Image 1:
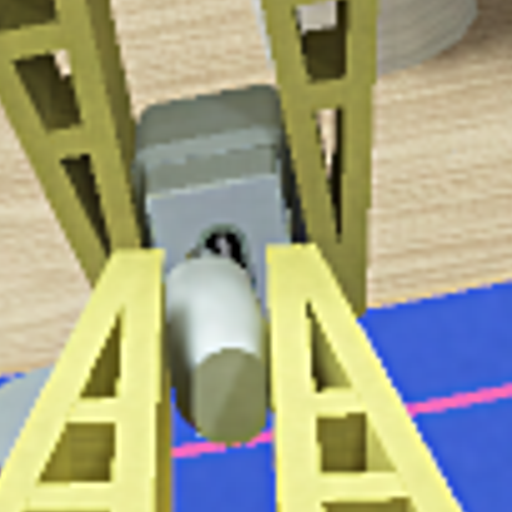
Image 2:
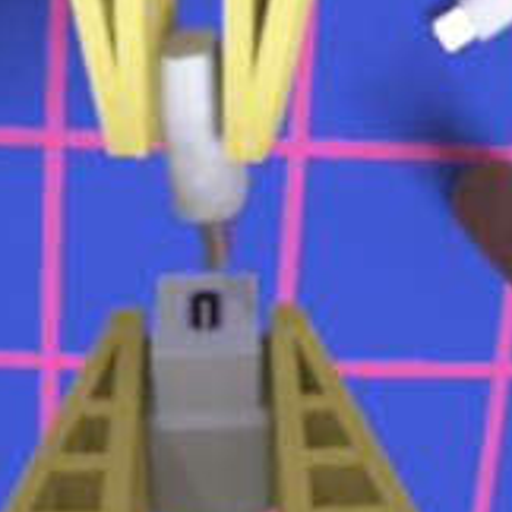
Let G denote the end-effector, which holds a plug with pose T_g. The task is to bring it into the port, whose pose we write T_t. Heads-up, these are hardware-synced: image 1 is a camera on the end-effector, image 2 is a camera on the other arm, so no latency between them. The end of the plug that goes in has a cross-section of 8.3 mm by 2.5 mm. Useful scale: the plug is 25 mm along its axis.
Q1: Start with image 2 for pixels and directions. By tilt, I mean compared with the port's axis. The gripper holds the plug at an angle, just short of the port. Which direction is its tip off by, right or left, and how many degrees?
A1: Right, 6 degrees

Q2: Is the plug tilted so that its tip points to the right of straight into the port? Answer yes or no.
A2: yes

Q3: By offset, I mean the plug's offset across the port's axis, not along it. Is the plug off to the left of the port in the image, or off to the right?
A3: It's off to the right.

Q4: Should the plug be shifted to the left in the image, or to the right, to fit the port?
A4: It should be shifted to the left.

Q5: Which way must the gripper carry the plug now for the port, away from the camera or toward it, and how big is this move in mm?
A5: Away from the camera, 2.7 mm.

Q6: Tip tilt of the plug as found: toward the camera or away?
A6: As found, the tip is tilted 3° away from the camera.

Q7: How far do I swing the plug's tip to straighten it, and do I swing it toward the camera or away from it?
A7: 3°, toward the camera
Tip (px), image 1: [201, 291]
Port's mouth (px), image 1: [228, 275]
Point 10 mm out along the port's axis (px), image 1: [229, 319]
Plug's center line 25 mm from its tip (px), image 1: [230, 396]
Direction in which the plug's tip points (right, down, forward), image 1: [-0.11, -0.13, 0.99]
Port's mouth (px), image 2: [205, 310]
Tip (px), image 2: [220, 252]
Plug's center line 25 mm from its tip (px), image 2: [188, 45]
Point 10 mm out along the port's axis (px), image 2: [202, 234]
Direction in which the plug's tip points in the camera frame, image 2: [0.12, 0.90, 0.42]
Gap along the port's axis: 9.1 mm
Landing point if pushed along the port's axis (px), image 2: [222, 321]
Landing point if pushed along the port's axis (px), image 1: [202, 252]

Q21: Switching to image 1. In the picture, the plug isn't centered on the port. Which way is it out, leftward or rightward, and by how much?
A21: Leftward, 2.4 mm

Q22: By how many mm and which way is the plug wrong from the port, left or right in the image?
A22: 2.4 mm left

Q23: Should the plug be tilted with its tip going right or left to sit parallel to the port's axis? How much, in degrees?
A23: Right, 5°
